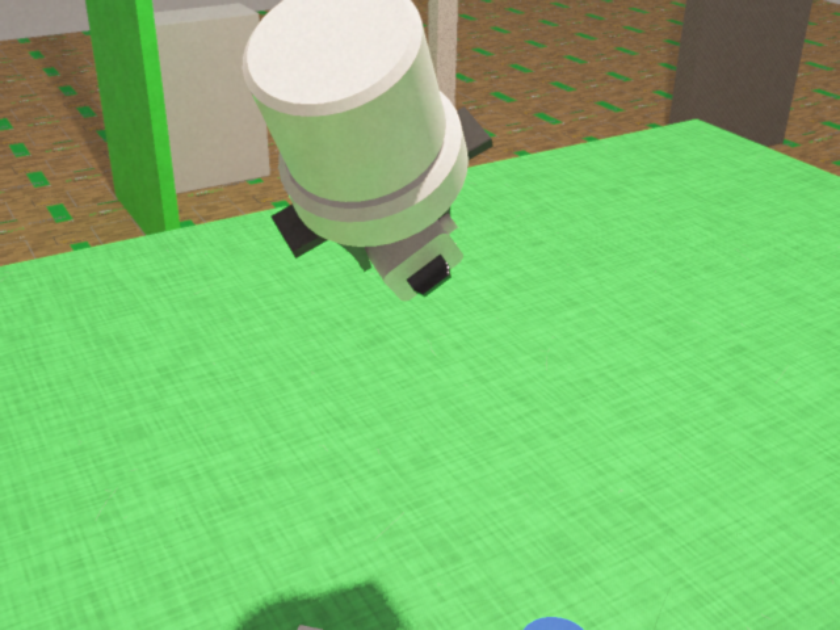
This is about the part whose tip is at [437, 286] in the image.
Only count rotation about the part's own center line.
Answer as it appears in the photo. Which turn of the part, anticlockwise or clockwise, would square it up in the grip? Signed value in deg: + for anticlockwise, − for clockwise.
-12
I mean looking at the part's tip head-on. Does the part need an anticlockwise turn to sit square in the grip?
No
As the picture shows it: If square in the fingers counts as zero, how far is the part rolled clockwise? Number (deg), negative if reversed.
-12
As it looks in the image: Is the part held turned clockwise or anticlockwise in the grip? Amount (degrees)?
Anticlockwise, 12°
